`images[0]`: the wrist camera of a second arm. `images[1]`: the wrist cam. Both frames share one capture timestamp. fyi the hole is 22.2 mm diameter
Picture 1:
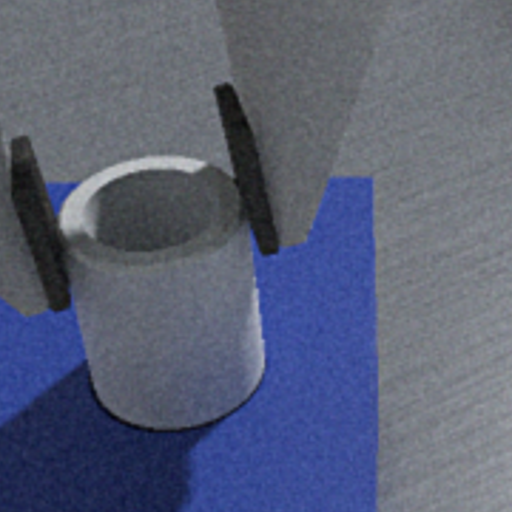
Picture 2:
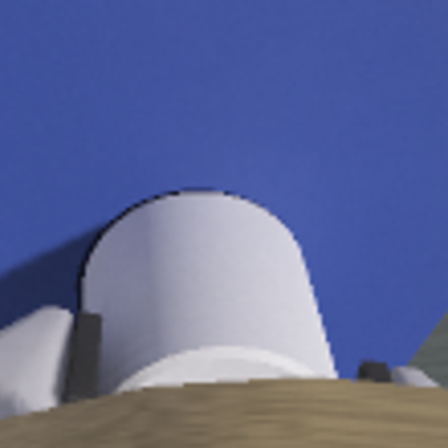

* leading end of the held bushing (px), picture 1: (178,365)
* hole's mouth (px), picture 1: (177,368)
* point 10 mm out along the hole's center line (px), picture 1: (166,308)
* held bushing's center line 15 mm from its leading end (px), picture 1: (162,274)
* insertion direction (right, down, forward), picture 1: [0.07, 0.74, 0.67]
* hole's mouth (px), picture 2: (190,290)
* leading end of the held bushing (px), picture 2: (194,290)
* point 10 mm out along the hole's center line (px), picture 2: (200,351)
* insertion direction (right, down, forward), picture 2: [-0.02, -0.57, 0.82]
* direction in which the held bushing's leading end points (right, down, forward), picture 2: [-0.01, -0.57, 0.82]
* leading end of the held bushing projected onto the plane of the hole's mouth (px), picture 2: (194,289)
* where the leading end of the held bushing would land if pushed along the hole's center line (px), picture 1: (179,366)

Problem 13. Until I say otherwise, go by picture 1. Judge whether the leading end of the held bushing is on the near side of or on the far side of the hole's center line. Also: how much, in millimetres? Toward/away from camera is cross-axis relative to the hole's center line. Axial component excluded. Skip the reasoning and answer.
0 mm

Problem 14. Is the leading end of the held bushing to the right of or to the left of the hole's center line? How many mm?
0 mm

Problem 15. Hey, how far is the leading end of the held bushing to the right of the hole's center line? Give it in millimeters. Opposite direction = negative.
0
